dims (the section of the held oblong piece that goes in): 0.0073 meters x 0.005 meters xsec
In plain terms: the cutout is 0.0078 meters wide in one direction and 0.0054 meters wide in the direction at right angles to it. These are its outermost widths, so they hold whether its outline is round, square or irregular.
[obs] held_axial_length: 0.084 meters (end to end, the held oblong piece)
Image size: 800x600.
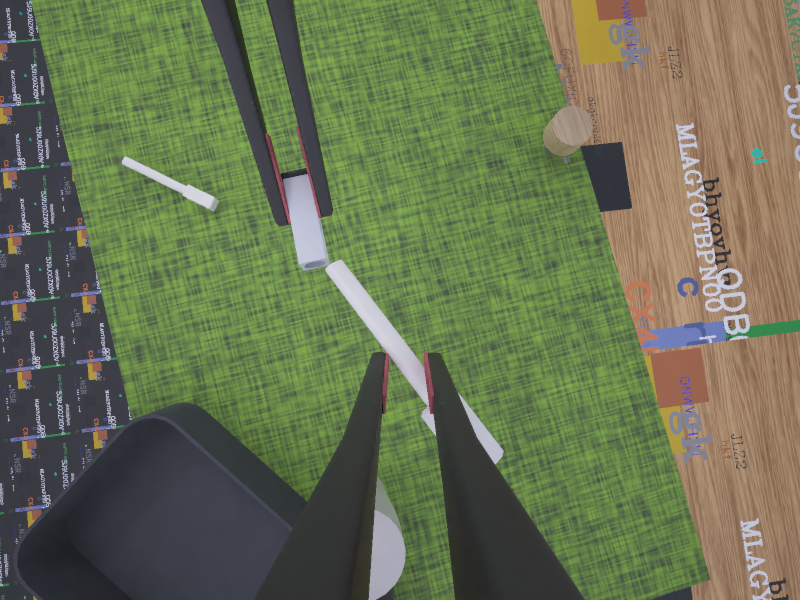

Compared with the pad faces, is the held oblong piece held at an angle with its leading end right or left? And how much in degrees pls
38° left
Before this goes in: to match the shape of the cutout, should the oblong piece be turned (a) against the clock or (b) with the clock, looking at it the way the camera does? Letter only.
a
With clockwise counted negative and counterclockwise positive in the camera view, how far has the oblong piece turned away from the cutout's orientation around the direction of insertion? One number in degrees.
-30°
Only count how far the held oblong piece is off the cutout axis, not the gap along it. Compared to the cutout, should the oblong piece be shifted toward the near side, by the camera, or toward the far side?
Toward the far side, 8 mm.
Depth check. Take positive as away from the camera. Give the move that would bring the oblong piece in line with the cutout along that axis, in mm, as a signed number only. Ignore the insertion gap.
+8
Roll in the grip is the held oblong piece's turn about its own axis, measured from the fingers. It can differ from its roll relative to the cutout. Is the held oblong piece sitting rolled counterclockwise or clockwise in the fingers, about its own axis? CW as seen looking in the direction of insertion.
Clockwise
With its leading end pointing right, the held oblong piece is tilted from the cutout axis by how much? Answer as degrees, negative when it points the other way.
-24
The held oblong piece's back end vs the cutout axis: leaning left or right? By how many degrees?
24° right
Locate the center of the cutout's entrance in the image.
x=314, y=264
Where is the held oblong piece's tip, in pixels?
x=333, y=265
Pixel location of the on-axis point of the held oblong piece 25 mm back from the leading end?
x=376, y=321
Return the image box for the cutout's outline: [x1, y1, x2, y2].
[304, 261, 325, 268]
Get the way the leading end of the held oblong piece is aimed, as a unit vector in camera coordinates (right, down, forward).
[-0.61, -0.78, 0.17]
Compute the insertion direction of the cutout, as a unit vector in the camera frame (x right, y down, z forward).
[-0.23, -0.94, 0.23]
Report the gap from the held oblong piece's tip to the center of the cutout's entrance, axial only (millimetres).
5
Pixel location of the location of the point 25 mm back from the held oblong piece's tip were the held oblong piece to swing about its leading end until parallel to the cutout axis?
x=348, y=334
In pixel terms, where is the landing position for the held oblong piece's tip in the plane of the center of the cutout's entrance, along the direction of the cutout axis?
x=331, y=253
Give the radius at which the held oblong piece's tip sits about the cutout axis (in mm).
10
